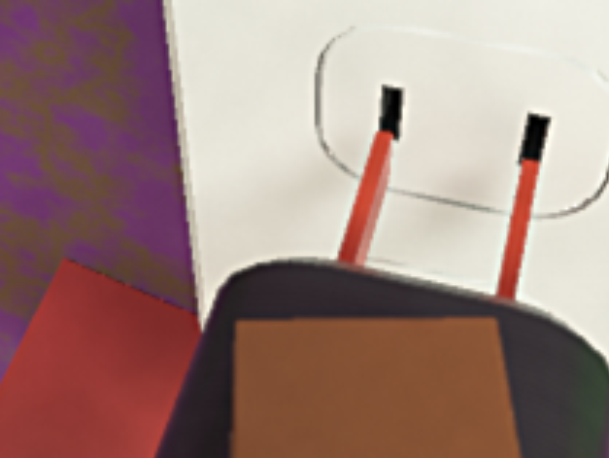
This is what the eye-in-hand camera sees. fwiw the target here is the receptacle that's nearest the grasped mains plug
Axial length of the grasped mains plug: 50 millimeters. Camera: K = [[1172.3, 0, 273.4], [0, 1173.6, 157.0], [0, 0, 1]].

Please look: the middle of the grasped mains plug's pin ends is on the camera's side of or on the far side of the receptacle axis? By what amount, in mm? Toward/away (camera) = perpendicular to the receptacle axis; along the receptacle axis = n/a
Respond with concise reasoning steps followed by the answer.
Leading end at (454, 167), receptacle at (461, 127)
Gap along the axis ≈ 2.8 mm
Pushed straight in, it lands at (460, 143)
Its miss has a component of 16.2 px away from the camera
Scale that way ≈ 7.69 px/mm
Offset = 16.2 / 7.69 = 2.1 mm
Final answer: far side, 2.1 mm

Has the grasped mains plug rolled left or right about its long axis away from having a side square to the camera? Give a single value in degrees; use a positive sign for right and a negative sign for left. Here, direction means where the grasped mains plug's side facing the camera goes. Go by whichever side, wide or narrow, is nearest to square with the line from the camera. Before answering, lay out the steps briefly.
Across its leading end, its midline runs from (375, 151) to (535, 183)
Square to the camera, that would run from (375, 147) to (534, 186)
So it's rolled about 3° left
Final answer: -3

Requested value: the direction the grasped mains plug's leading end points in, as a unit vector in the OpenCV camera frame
[0.28, -0.73, 0.62]

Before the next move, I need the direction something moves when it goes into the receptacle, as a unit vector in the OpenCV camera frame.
[0.28, -0.72, 0.63]

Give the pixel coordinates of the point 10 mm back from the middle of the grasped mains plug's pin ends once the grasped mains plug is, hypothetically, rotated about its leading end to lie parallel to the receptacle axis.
(432, 255)
